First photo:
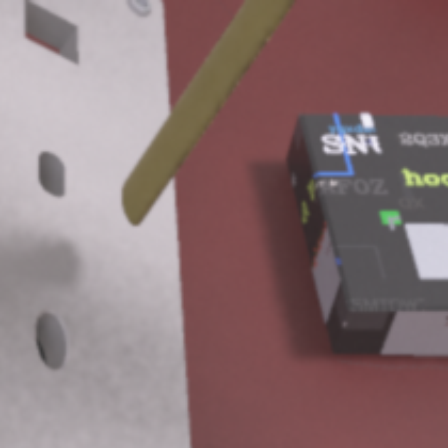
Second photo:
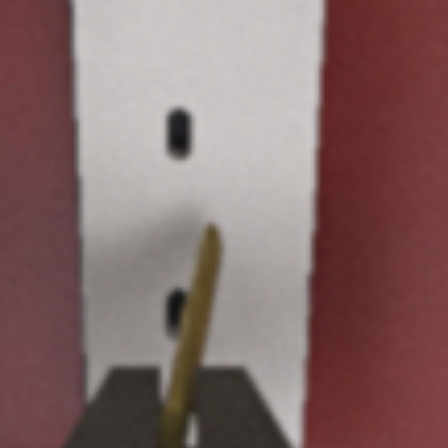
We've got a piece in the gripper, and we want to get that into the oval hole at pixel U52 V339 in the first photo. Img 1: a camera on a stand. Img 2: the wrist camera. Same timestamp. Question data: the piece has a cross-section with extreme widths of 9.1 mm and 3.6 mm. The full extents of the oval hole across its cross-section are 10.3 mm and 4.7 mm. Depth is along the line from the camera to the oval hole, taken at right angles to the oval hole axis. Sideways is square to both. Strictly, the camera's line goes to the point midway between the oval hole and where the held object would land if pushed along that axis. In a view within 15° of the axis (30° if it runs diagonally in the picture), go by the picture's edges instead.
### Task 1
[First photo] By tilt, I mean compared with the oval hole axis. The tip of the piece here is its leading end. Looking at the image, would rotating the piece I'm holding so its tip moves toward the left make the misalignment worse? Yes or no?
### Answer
No
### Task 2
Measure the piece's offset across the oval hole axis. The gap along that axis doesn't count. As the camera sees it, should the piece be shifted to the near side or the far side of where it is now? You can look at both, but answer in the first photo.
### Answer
the near side
